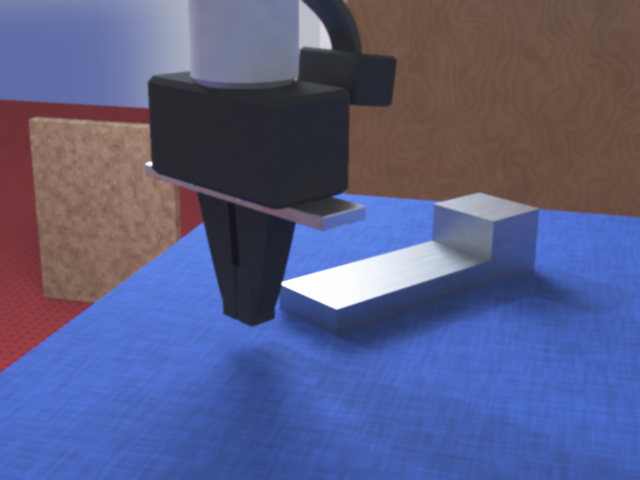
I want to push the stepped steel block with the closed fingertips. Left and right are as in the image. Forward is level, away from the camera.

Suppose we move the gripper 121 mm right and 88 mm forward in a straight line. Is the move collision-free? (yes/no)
no
